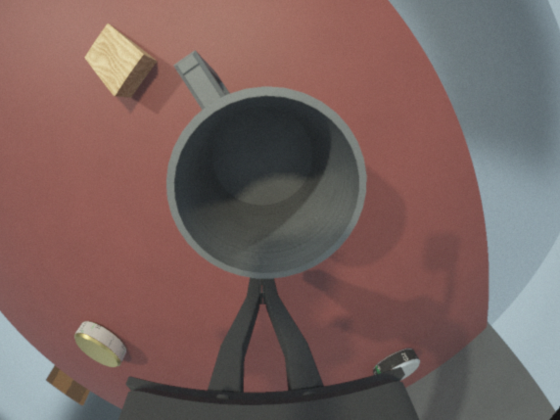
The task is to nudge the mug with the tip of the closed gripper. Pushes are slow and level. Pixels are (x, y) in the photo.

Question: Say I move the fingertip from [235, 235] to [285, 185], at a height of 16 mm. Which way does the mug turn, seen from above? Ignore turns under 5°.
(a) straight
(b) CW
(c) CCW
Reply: c
